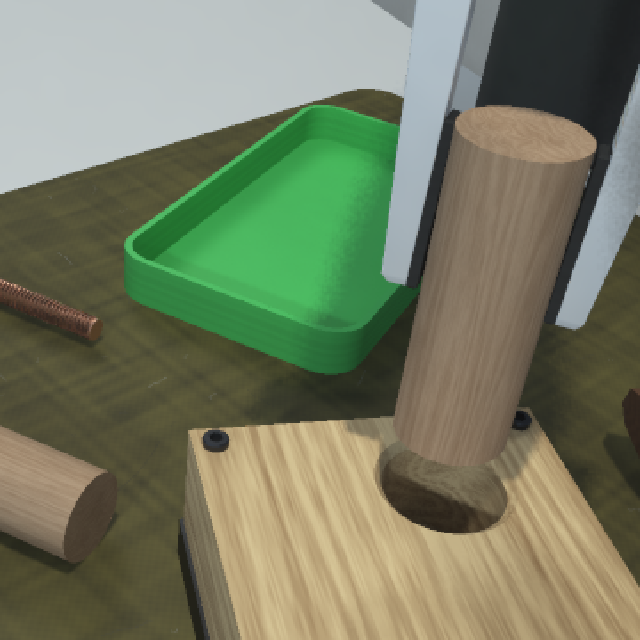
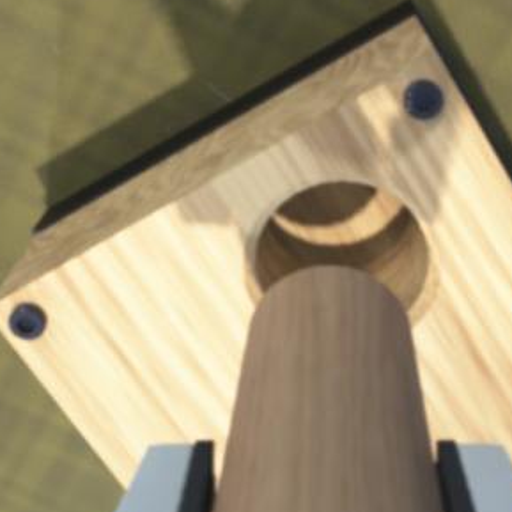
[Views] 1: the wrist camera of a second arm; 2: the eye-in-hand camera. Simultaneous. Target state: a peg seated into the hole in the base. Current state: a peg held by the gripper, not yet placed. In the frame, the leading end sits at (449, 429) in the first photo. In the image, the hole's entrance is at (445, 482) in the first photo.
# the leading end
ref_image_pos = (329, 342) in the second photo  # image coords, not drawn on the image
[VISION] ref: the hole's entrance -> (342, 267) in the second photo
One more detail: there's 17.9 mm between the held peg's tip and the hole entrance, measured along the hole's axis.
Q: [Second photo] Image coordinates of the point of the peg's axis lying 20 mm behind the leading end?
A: (329, 418)
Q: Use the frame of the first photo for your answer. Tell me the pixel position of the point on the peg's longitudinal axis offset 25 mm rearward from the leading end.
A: (474, 333)
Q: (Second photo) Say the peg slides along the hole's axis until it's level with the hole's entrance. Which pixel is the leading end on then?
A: (327, 286)
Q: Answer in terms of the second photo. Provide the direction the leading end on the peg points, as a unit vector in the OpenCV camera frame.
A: [0.02, -0.25, 0.97]
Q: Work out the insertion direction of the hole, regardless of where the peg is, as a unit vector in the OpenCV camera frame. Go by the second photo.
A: [0.00, -0.29, 0.96]
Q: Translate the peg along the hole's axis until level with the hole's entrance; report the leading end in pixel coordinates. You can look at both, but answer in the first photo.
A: (432, 488)
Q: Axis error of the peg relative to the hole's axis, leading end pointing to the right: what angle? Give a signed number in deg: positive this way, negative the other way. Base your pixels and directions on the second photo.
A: 1
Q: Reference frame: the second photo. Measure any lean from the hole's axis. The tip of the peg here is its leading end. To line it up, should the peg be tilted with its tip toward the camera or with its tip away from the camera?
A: Tilt it 2° with its tip toward the camera.
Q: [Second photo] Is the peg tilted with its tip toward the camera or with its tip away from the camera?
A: It's tilted 2° with its tip away from the camera.
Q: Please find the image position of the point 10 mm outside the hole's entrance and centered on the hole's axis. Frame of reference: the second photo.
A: (344, 296)
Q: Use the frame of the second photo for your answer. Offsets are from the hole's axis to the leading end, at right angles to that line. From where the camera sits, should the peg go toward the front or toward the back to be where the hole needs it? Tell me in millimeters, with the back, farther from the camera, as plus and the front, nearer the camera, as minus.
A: -3.3 mm
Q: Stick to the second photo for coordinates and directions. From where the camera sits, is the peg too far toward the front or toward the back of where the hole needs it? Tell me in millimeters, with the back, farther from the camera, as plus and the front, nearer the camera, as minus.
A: +3.3 mm
